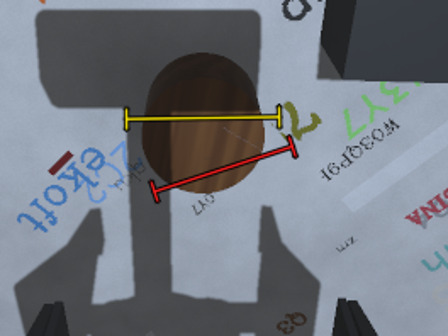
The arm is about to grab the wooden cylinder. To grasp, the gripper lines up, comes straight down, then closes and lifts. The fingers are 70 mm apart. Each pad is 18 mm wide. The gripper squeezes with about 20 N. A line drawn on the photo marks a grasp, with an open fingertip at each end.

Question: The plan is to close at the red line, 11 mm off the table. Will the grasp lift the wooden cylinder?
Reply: No.
